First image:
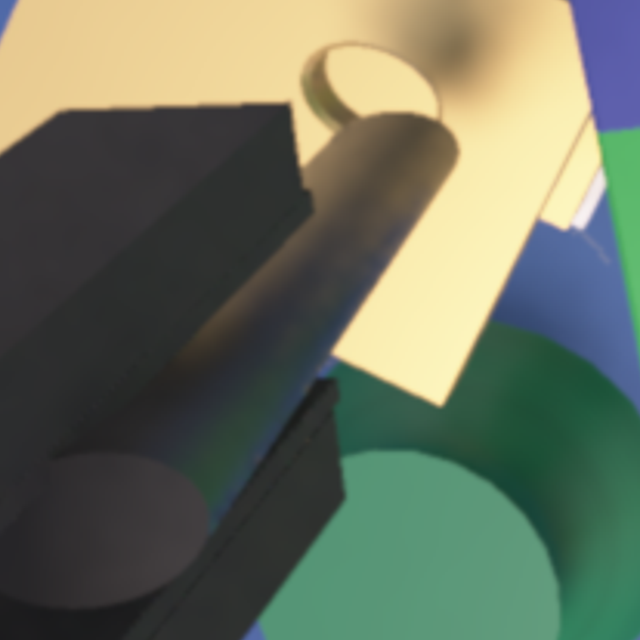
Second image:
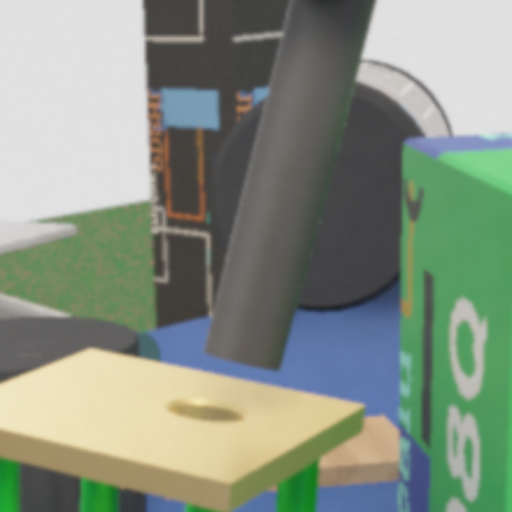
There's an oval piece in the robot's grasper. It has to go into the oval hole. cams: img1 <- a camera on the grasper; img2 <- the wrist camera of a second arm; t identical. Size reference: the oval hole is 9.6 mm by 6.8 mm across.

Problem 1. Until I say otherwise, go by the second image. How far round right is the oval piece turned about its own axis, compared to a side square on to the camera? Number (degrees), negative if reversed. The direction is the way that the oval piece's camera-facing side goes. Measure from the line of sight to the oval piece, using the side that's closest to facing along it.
5
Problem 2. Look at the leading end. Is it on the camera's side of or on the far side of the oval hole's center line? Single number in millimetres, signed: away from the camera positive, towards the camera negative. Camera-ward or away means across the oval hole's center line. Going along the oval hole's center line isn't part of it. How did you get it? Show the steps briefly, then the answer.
The second image: leading end at (241, 361), oval hole at (206, 410)
The first image: leading end at (391, 155), oval hole at (371, 98)
Let g be the gap along the axis, d the offset away from the second image's camera, and s the offset to the right in the second image
s ≈ 3.7 mm
In the second image it looks 5.8 mm out along the axis: 0.95 g + 0.31 d = 5.8
In the first image it looks 1.9 mm out along the axis: 0.49 g - 0.59 d - 0.64 s = 1.9
Solving: g = 6.7 mm, d = -1.7 mm
Answer: -1.7
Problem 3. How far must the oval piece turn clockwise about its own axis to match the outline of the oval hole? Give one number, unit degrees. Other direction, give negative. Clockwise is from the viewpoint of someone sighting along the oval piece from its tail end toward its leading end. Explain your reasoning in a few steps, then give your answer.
Across its leading end, its midline runs from (203, 352) to (279, 370)
Matched to the oval hole, that would run from (208, 351) to (276, 371)
So it's rolled about 30° counterclockwise
Answer: 30
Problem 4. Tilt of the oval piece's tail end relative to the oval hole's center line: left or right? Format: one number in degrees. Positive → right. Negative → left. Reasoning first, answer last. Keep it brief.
Leading end at (241, 361)
30 mm back along its center line: (309, 95)
If it were straight, that would be at (257, 89)
The difference has a component of 53.5 px right
At about 9.25 px/mm, that's 53.5 / 9.25 = 5.8 mm
Its tail end leans asin(5.8 / 30) = 11° that way, so its leading end points left
Answer: 11
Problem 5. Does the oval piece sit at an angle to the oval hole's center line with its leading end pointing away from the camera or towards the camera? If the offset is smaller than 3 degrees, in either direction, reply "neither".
towards
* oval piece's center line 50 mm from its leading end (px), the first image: (209, 381)
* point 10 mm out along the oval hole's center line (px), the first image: (316, 151)
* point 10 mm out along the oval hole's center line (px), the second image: (211, 327)
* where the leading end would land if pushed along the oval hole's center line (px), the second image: (238, 416)
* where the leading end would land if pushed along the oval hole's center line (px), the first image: (425, 120)
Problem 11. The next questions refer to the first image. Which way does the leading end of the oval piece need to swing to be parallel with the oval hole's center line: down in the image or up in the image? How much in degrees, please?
up, 9 degrees
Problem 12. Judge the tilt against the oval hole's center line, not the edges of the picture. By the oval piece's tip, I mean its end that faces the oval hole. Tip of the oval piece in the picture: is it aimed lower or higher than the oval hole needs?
lower
